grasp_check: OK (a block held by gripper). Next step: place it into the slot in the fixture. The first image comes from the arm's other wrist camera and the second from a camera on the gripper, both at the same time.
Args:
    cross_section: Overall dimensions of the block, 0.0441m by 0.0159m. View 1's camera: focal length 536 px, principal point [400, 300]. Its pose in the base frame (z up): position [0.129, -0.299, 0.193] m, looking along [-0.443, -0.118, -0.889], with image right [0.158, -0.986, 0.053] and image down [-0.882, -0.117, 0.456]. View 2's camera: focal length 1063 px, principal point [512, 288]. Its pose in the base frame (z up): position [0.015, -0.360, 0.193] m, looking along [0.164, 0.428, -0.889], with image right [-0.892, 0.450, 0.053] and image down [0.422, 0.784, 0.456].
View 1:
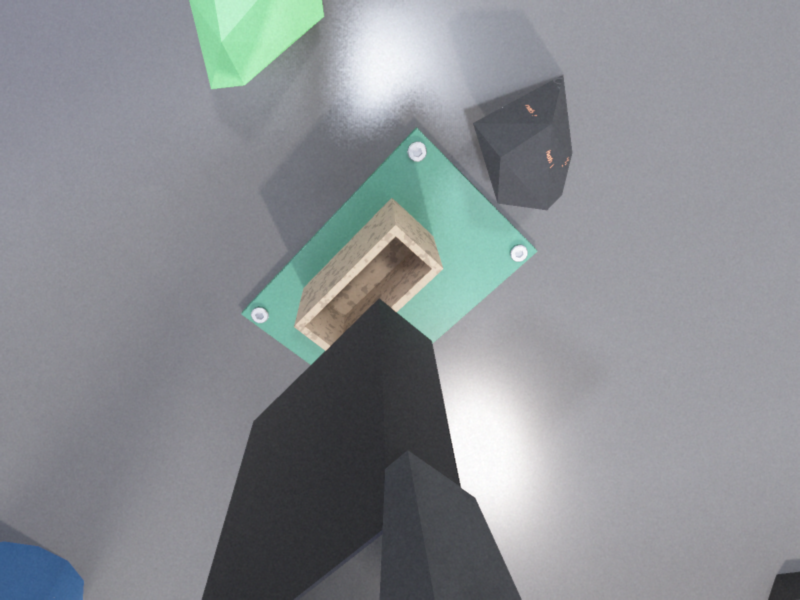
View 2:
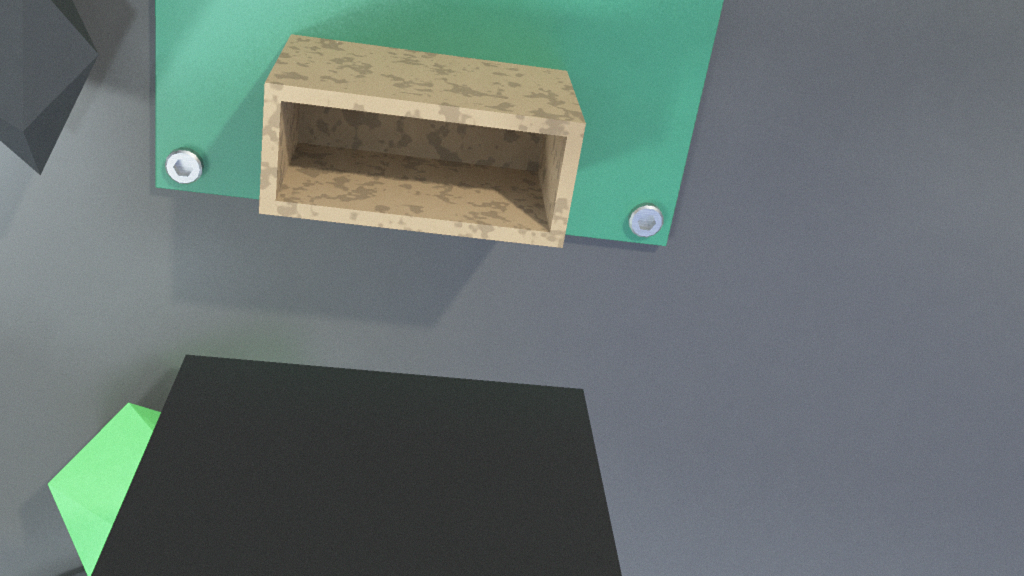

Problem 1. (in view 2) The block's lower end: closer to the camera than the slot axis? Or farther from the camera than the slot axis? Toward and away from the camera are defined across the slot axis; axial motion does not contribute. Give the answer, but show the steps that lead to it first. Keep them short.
View 2: leading end at [382, 429], slot at [420, 169]
View 1: leading end at [339, 381], slot at [367, 298]
Let g be the gap along the axis, d the offset away from view 2's camera, and s the offset to the right in view 2
s ≈ -2.1 mm
In view 2 it looks 30.0 mm out along the axis: 0.36 g + 0.93 d + 0.02 s = 30.0
In view 1 it looks 19.2 mm out along the axis: 0.45 g - 0.58 d + 0.67 s = 19.2
Solving: g = 58.3 mm, d = 9.7 mm
So: farther
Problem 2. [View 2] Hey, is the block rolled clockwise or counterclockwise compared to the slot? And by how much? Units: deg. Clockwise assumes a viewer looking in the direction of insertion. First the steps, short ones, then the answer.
Across its leading end, its midline runs from [186, 413] to [571, 445]
Matched to the slot, that would run from [186, 411] to [571, 447]
So it's rolled about 1° counterclockwise
So: counterclockwise, 1°
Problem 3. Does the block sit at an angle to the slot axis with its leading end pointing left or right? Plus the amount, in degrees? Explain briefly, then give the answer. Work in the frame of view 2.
Leading end at [382, 429]
20 mm back along its center line: [371, 546]
If it were straight, that would be at [371, 546]
The difference has a component of 0.0 px right
At about 10.27 px/mm, that's 0.0 / 10.27 = 0.0 mm
Its tail end leans asin(0.0 / 20) = 0° that way
So: 0°
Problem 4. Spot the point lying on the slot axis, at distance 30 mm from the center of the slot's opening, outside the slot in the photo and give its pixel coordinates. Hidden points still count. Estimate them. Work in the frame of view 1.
[366, 345]
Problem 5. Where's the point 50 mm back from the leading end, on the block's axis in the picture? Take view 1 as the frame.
[323, 582]
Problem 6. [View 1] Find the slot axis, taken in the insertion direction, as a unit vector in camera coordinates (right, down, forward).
[-0.05, -0.46, 0.89]
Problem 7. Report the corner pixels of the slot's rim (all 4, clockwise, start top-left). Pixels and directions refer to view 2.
[280, 100], [567, 136], [550, 232], [275, 200]
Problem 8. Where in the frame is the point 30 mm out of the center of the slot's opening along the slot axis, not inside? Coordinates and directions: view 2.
[415, 248]
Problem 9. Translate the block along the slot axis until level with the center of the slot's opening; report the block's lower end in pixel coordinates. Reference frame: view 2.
[402, 224]
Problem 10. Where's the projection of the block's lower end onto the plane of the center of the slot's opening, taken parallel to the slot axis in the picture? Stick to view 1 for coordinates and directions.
[348, 276]
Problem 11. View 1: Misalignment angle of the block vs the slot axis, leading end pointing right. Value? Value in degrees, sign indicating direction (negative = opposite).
0
